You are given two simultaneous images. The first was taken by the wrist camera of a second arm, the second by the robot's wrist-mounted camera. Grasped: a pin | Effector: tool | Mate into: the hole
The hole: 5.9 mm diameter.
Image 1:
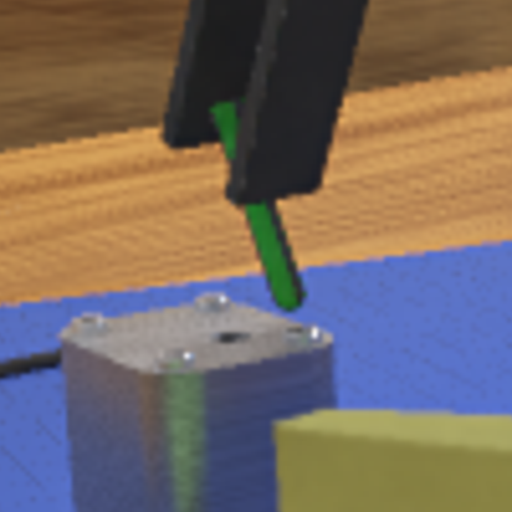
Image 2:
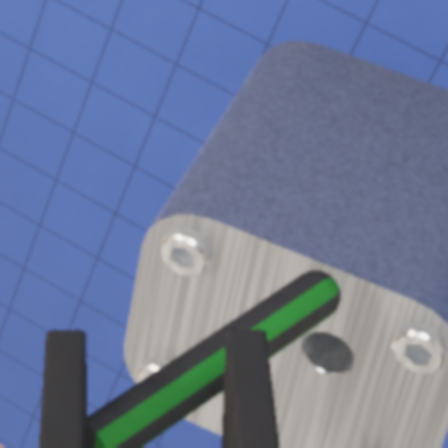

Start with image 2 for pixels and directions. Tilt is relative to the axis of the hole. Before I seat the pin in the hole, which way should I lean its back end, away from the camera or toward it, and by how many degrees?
Toward the camera, by 7 degrees.
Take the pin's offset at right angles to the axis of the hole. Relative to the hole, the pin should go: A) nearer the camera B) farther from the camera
B
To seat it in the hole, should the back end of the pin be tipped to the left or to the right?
right
